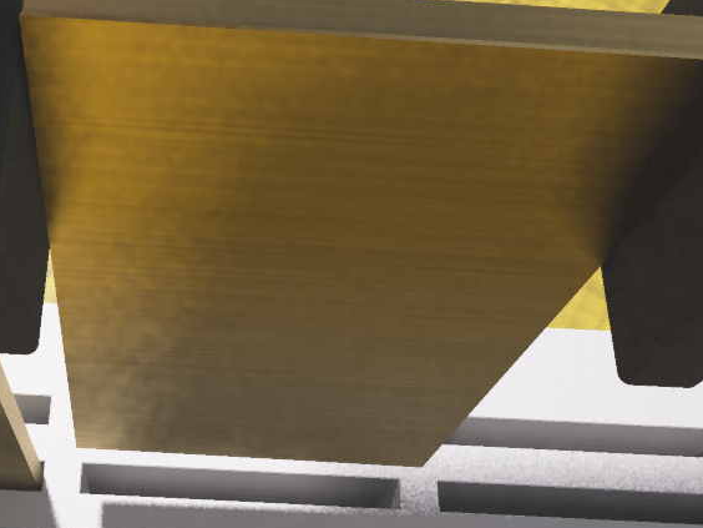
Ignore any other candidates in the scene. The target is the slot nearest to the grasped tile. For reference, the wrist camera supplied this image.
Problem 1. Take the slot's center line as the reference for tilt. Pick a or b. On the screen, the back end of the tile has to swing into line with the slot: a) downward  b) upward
a
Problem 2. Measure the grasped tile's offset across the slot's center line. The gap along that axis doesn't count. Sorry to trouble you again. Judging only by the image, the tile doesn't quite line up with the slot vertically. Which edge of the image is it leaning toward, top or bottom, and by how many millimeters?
Top, 1.7 mm
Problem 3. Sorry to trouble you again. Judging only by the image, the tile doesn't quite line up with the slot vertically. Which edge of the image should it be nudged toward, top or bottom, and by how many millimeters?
Bottom, 1.7 mm
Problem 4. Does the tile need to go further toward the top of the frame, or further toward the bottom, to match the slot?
Further toward the bottom
